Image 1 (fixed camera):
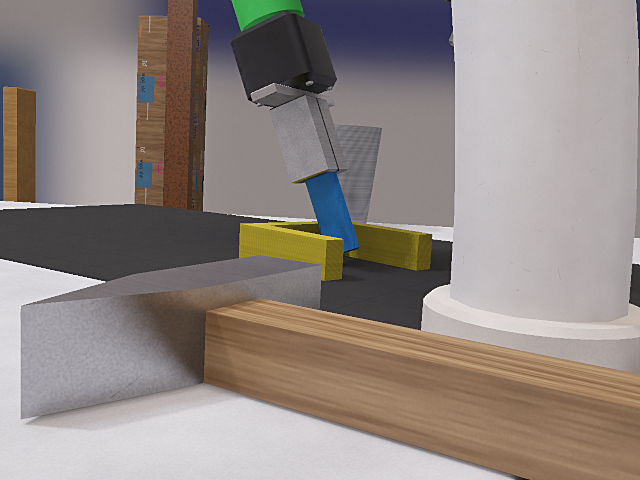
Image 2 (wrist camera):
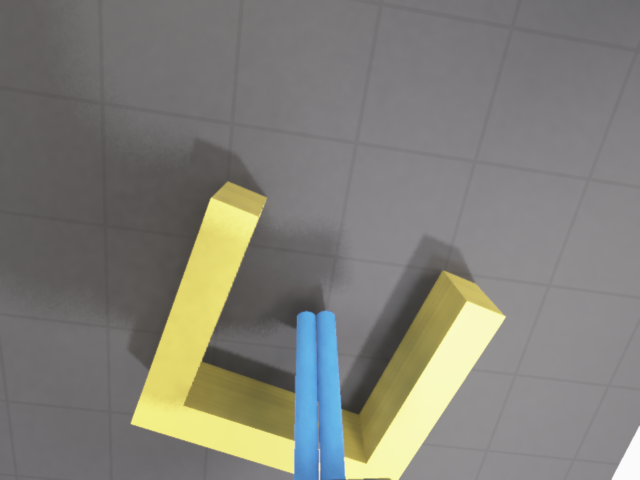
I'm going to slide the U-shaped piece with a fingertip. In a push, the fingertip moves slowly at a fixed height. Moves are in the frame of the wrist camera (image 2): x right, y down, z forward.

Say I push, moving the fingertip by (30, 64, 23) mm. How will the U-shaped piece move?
It slides, and turns clockwise by about 10° (seen from above).

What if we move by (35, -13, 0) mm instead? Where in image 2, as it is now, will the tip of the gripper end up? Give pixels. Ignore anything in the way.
(411, 291)
